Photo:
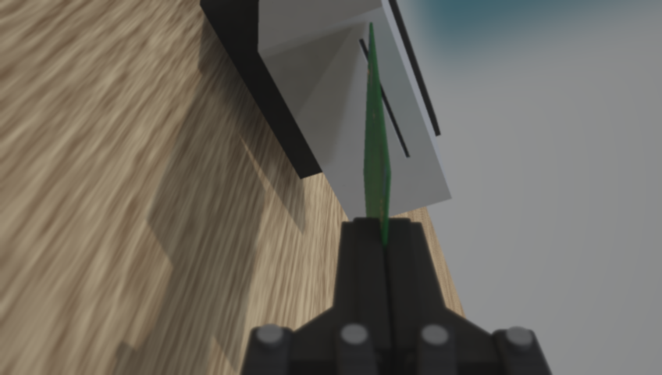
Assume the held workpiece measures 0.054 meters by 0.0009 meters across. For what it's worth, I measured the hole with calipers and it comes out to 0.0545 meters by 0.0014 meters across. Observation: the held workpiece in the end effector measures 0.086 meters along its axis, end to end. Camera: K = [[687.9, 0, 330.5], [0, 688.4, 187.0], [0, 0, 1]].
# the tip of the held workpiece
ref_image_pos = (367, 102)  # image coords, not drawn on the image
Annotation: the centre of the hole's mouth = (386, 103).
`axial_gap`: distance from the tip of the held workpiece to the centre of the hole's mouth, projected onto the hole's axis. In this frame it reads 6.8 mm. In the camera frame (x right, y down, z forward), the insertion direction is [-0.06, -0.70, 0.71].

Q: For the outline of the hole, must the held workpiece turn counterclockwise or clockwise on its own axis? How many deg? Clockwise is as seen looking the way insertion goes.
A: counterclockwise, 21 degrees
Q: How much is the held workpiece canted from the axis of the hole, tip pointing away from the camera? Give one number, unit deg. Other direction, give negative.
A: +12
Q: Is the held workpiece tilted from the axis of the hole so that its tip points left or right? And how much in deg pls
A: right, 2 degrees
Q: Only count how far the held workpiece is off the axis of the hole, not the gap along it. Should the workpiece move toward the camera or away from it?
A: away
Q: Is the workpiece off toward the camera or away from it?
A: toward
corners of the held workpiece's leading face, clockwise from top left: (369, 26), (372, 26), (366, 168), (363, 168)
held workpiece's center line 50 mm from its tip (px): (374, 187)
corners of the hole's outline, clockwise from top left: (359, 42), (363, 41), (409, 155), (405, 156)
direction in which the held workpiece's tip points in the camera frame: [0.01, -0.55, 0.83]
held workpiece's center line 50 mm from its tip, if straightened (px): (386, 214)
